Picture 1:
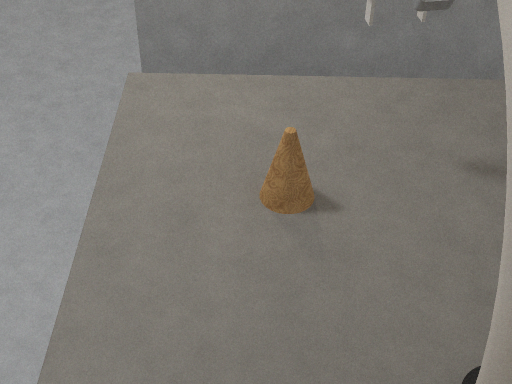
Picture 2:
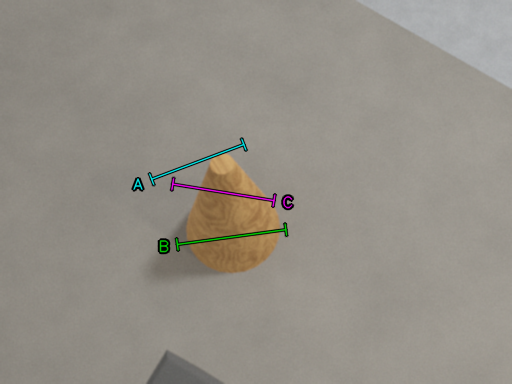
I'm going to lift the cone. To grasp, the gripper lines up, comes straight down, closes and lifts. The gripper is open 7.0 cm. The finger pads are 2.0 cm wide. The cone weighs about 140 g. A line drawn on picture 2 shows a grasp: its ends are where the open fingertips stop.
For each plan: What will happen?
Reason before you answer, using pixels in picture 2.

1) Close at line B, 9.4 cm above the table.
Open fingertips: (177, 244) and (285, 229)
Way in: clear.
Between the pads: nothing. They close 1.8 cm to the side of it.
Answer: The fingers miss it, and close on air.
